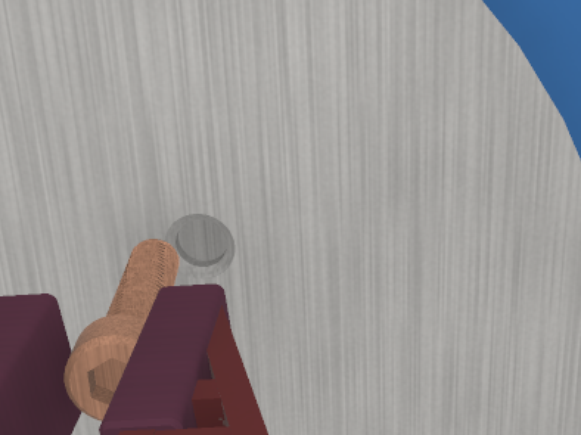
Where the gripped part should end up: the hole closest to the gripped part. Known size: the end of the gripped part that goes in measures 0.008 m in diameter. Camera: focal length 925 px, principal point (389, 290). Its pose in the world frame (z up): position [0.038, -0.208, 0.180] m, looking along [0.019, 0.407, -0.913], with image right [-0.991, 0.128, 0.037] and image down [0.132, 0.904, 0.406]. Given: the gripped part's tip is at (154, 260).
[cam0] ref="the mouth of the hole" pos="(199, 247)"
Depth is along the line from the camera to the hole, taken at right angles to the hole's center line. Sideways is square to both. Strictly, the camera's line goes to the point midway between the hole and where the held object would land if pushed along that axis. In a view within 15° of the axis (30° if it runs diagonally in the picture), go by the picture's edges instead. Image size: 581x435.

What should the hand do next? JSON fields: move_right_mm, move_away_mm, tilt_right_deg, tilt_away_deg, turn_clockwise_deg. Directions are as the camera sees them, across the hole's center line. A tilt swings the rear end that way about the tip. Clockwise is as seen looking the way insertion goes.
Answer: {"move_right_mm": 5.6, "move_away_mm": -4.4, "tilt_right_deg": -4, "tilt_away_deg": 2, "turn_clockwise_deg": 0}

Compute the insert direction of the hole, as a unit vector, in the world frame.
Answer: [0.00, 0.00, -1.00]

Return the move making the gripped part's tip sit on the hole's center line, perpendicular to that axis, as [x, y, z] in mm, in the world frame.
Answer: [-7.1, -0.4, 0.0]

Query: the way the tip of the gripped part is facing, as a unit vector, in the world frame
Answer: [0.08, 0.00, -1.00]
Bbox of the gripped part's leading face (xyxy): [130, 238, 179, 282]
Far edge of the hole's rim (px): (189, 267)
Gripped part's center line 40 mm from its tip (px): (116, 380)
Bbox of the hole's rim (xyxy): [174, 223, 225, 270]
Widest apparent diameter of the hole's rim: 52 px
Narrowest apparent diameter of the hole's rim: 47 px
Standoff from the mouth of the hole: 2.5 mm
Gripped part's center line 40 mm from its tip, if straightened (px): (91, 383)
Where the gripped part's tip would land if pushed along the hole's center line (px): (157, 254)
